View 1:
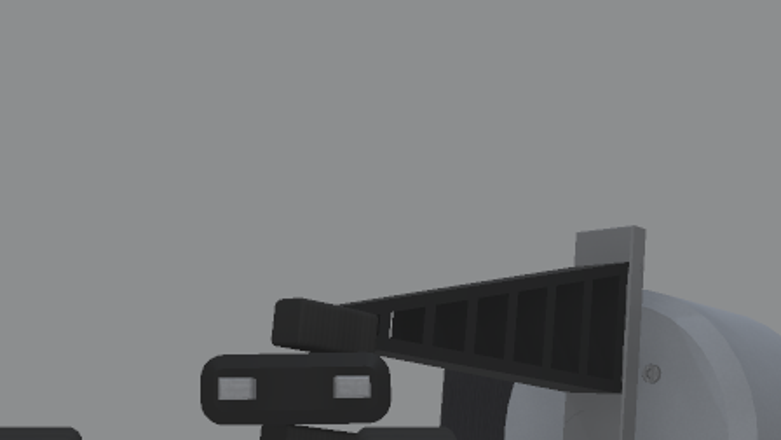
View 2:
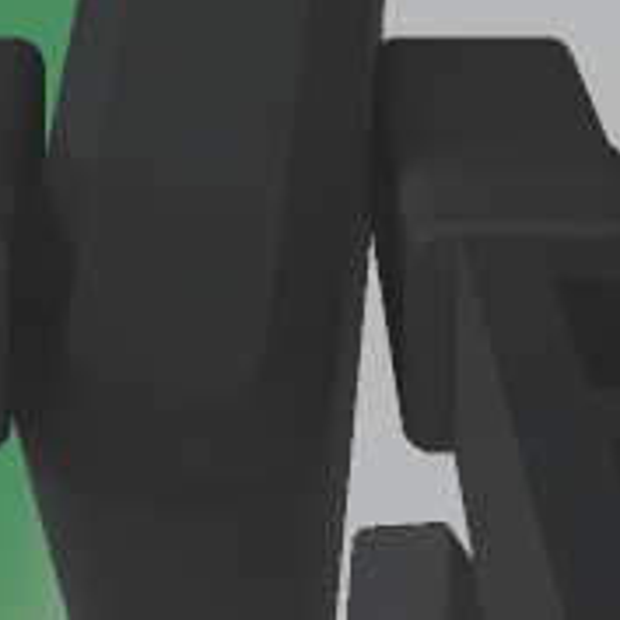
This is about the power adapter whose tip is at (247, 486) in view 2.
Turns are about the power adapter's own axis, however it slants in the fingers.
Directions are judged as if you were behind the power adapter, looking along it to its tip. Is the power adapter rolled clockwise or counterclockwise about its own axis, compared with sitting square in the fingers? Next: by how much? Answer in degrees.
clockwise, 8°
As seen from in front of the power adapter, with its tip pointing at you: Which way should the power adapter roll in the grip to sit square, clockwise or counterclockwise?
clockwise
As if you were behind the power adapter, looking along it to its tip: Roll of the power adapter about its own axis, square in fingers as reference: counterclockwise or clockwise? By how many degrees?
clockwise, 8°
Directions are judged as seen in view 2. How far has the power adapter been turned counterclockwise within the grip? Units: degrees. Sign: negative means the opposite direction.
-8
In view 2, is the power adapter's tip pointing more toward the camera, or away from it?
away
